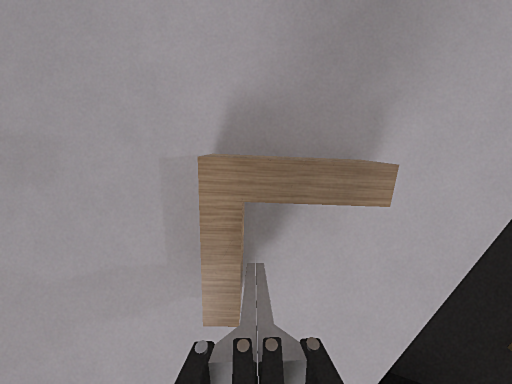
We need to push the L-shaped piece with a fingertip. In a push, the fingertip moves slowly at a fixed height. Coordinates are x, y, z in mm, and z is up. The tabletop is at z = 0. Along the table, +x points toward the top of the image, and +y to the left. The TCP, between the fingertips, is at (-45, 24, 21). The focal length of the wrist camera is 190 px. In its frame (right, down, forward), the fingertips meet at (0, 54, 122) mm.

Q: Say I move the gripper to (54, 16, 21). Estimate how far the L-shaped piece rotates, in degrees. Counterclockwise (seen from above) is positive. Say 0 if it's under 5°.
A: 0

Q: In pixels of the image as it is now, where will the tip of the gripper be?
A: (270, 110)

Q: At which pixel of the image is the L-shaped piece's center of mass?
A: (260, 212)

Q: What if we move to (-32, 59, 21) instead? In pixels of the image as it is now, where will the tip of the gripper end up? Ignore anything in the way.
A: (199, 258)

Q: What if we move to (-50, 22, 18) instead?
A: (258, 278)

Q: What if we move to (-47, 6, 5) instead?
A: (279, 262)

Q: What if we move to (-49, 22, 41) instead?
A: (258, 305)
